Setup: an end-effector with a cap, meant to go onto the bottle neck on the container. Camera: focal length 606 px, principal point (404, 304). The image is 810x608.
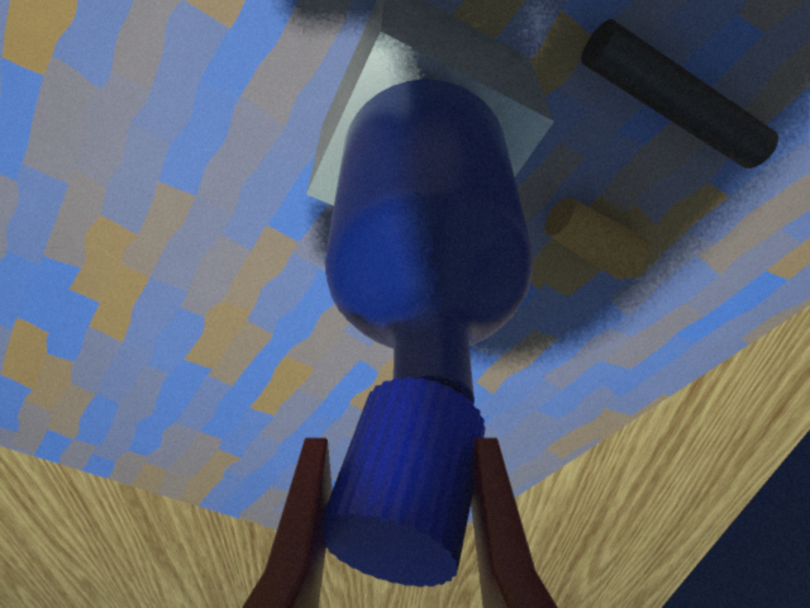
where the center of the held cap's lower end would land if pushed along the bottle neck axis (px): (424, 394)
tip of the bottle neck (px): (433, 403)
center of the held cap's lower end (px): (424, 417)
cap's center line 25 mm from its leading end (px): (389, 541)
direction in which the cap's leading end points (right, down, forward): [0.25, -0.67, 0.70]
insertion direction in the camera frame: [0.01, -0.67, 0.74]

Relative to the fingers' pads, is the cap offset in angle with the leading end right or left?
right

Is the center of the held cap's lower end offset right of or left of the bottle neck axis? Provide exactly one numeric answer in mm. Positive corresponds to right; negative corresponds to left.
-1.8

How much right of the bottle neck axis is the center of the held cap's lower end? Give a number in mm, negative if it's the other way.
-1.8
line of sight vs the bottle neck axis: 52°

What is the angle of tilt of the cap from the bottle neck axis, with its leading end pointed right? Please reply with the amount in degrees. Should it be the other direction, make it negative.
14

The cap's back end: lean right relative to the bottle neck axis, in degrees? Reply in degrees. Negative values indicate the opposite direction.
-14

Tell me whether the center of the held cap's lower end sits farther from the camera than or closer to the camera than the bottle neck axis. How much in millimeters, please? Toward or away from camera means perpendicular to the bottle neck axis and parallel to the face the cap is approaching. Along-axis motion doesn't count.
closer, 3.0 mm

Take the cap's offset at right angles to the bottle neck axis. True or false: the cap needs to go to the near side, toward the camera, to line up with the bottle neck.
False
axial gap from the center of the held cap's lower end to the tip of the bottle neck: 5.7 mm
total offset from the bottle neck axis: 3.5 mm
